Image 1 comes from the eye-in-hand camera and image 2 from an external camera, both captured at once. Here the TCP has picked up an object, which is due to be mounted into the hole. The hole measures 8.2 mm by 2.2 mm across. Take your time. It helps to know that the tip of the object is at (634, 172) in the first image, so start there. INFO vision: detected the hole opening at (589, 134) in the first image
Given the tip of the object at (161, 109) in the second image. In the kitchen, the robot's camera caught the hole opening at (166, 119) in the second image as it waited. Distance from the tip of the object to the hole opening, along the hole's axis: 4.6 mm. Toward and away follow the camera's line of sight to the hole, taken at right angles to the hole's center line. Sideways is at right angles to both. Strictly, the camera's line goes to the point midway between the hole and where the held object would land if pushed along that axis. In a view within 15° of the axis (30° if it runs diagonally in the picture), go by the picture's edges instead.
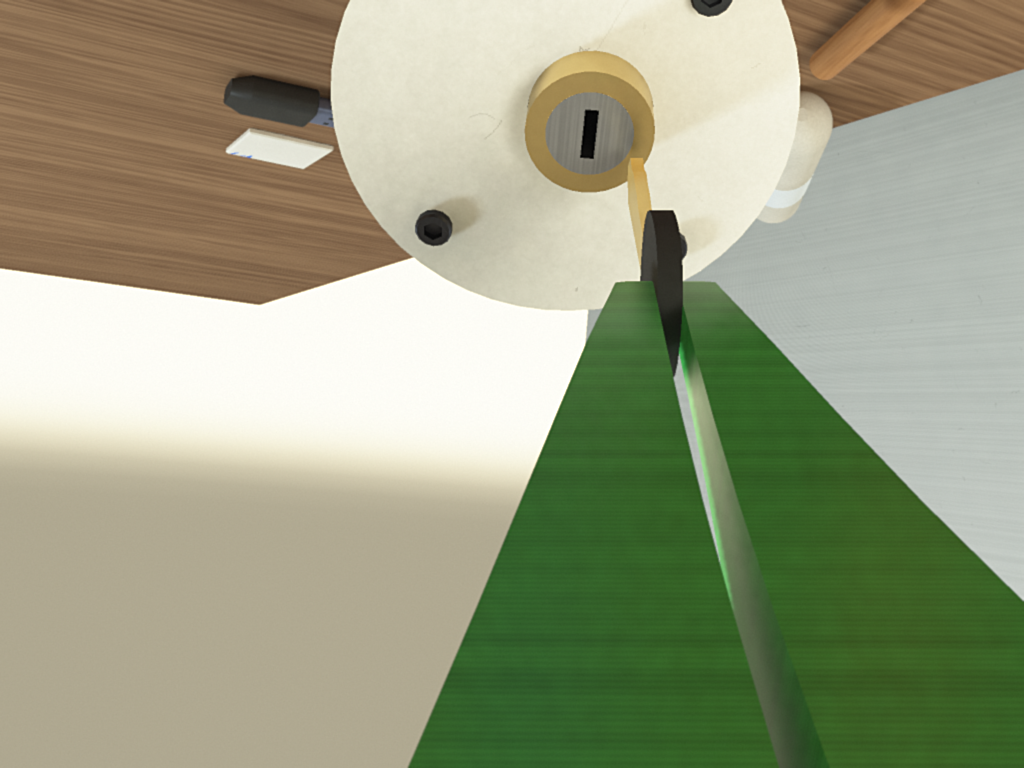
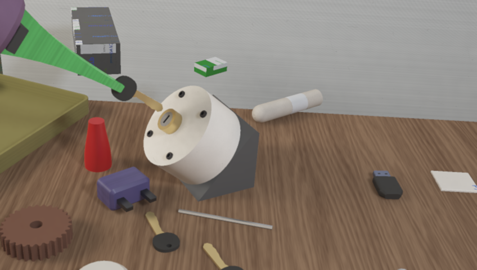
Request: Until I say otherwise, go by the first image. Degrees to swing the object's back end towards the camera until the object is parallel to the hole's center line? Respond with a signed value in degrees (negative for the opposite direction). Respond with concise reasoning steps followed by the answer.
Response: Tip at (634, 172)
50 mm back along its center line: (667, 334)
If it were straight, that would be at (641, 366)
The difference has a component of 30.1 px nearer to the camera
At about 6.88 px/mm, that's 30.1 / 6.88 = 4.4 mm
Its back end leans asin(4.4 / 50) = 5° that way, so its tip points further from the camera
So: -5
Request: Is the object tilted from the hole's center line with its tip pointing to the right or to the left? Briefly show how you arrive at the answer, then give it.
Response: Tip at (634, 172)
50 mm back along its center line: (667, 334)
If it were straight, that would be at (641, 366)
The difference has a component of 25.4 px to the right
At about 8.6 px/mm, that's 25.4 / 8.6 = 3.0 mm
Its back end leans asin(3.0 / 50) = 3° that way, so its tip points to the left
So: Left
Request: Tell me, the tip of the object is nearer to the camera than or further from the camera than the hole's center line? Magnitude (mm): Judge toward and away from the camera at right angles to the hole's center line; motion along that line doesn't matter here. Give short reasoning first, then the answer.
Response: The first image: tip at (634, 172), hole at (589, 134)
The second image: tip at (161, 109), hole at (166, 119)
Let g be the gap along the axis, d the offset away from the first image's camera, and s the offset to the right in the first image
s ≈ 6.9 mm
In the first image it looks 5.6 mm out along the axis: 0.42 g + 0.91 d - 0.04 s = 5.6
In the second image it looks 7.8 mm out along the axis: 0.82 g + 0.58 s = 7.8
Solving: g = 4.6 mm, d = 4.3 mm
So: Further, 4.3 mm
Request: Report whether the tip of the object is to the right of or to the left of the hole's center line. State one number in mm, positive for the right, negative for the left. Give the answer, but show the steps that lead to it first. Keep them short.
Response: Tip at (634, 172), hole at (589, 134)
Gap along the axis ≈ 4.6 mm
Pushed straight in, it lands at (633, 159)
Its miss has a component of 43.9 px to the right
Scale that way ≈ 6.37 px/mm
Offset = 43.9 / 6.37 = 6.9 mm
So: +6.9
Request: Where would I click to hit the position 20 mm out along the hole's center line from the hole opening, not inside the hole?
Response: (587, 195)
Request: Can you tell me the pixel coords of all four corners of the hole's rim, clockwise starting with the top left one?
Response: (584, 109), (599, 110), (593, 158), (579, 157)
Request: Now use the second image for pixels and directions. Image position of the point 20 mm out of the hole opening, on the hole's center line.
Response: (150, 107)
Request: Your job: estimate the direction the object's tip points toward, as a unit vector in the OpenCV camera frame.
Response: [0.68, 0.40, 0.62]
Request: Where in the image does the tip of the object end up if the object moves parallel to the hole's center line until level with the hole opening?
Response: (165, 112)
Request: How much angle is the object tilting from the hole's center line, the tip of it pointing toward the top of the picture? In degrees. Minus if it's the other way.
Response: +5
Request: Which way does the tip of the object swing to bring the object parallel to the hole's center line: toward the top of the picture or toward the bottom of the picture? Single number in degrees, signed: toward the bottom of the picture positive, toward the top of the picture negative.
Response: +5
